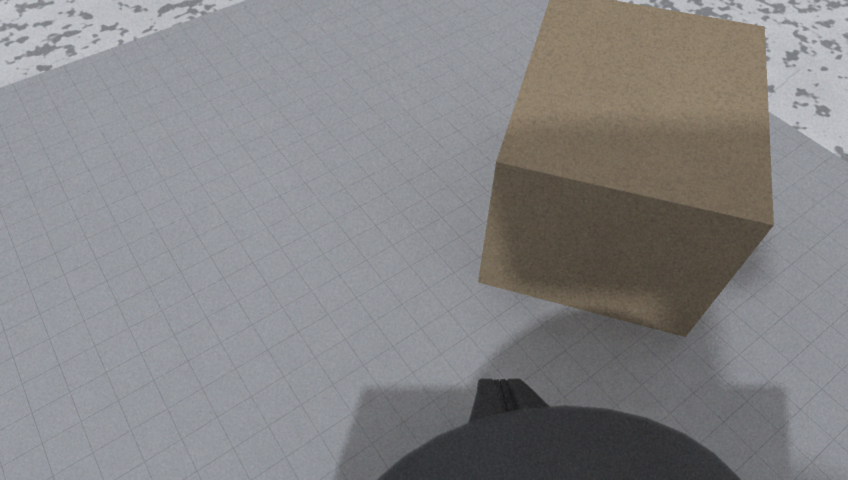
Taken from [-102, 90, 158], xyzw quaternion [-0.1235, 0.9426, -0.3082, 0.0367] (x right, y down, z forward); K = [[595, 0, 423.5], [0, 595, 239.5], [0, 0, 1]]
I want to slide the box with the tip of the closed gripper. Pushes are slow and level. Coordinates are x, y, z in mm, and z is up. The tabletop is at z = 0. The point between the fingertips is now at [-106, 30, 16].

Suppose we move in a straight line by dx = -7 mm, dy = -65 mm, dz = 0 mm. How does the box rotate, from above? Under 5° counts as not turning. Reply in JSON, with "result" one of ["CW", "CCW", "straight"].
{"result": "CW"}

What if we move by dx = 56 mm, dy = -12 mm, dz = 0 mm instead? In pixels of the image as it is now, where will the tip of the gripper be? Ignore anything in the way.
[306, 302]

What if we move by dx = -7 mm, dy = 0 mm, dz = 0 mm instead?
[525, 400]

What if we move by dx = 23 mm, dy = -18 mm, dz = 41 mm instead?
[428, 216]

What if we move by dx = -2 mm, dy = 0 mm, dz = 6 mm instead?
[510, 384]
